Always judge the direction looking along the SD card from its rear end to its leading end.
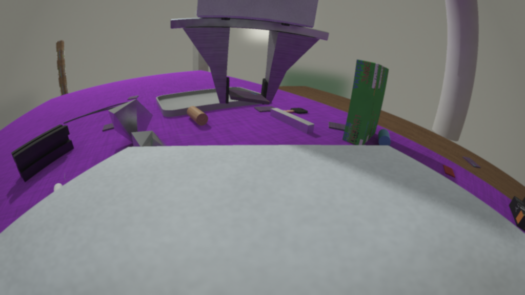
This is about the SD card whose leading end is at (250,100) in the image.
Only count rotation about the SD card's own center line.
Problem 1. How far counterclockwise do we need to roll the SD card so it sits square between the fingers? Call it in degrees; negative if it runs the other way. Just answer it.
-7
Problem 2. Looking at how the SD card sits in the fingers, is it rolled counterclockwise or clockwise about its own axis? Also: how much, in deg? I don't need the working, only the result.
Counterclockwise, 7 deg
